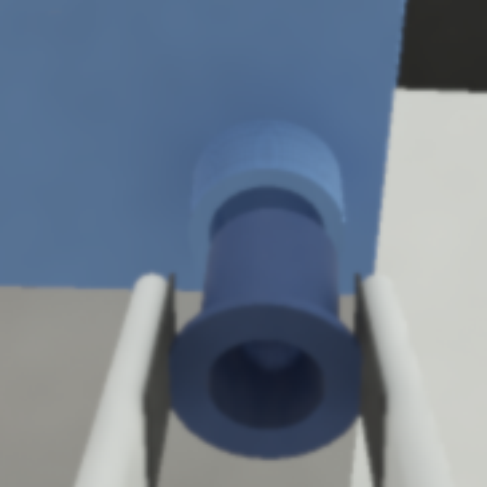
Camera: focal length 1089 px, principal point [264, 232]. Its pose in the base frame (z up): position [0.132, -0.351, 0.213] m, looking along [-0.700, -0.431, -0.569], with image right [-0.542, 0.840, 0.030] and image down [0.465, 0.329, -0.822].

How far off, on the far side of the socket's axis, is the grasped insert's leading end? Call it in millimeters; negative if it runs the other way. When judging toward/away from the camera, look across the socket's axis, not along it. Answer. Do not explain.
-11

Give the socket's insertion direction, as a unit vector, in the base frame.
[-0.84, -0.54, 0.00]

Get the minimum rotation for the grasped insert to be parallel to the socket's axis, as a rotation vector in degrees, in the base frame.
[-1, 1, 2]

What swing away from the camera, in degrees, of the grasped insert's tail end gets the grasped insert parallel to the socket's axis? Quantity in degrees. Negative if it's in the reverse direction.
1

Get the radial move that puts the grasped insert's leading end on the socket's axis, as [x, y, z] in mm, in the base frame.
[0.3, -0.4, -10.6]

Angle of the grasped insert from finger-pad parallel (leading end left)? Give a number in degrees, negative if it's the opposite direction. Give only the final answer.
-2

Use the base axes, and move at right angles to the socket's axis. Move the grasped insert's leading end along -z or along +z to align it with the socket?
-z

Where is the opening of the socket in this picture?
[267, 235]

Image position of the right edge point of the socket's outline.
[325, 235]

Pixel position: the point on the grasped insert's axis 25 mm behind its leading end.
[266, 371]

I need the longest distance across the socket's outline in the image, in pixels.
117 px

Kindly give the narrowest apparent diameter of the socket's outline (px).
95 px

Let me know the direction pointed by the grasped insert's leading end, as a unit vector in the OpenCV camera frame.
[0.04, -0.55, 0.84]

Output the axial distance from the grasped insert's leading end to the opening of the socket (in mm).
23 mm

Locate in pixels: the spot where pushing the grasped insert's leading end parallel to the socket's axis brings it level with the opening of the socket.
[272, 184]
